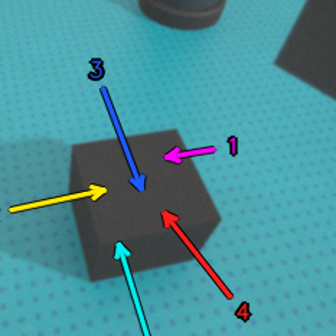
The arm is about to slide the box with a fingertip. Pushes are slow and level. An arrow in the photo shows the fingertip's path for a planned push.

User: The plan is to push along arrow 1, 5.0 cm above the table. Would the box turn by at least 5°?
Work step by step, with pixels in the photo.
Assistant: The push goes from (213, 149) to (166, 157).
In the photo, it goes mostly left.
The center of mass is at (134, 203). Projected to the push's height, it's at (141, 183).
The push's line passes above the center of mass.
Pushing left, above the center of mass, turns it counterclockwise.
Answer: Yes
